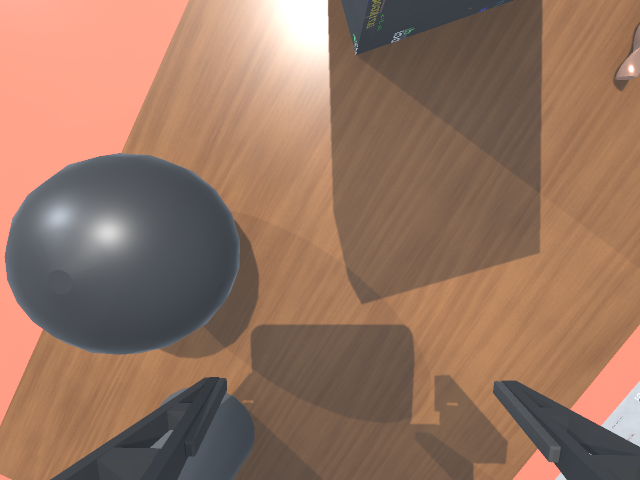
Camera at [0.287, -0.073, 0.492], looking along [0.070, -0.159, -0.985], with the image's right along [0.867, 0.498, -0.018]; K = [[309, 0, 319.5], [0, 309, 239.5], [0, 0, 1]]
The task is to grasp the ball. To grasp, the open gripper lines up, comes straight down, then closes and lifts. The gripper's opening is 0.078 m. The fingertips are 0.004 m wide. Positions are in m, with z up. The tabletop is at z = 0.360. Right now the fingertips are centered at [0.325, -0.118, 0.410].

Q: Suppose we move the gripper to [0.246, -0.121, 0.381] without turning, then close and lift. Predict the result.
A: It's held firmly, and lifts cleanly.

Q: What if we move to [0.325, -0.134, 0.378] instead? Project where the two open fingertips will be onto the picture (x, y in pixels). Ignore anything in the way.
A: [233, 365] and [426, 367]
